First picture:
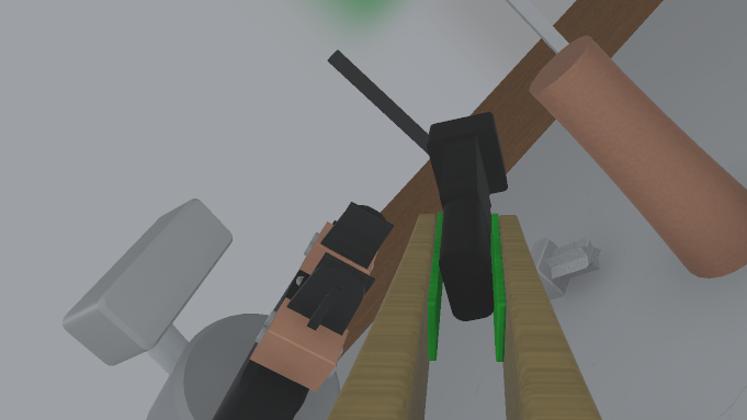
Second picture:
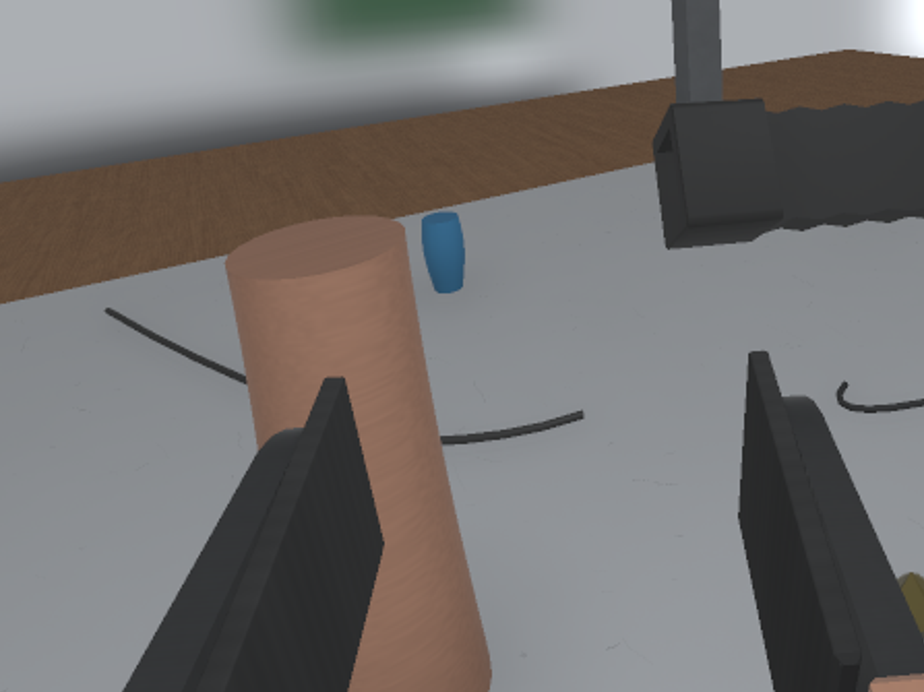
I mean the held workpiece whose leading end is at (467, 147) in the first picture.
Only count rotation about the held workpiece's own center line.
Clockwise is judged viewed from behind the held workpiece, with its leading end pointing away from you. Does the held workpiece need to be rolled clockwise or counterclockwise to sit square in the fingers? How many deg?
Clockwise, 14°

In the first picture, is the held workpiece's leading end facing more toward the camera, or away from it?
Away

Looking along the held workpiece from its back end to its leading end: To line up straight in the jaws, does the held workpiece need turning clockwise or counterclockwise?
Clockwise

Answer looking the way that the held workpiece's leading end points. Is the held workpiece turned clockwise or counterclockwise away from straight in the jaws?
Counterclockwise

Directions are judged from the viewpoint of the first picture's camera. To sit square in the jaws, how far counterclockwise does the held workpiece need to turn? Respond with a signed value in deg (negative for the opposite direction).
-14
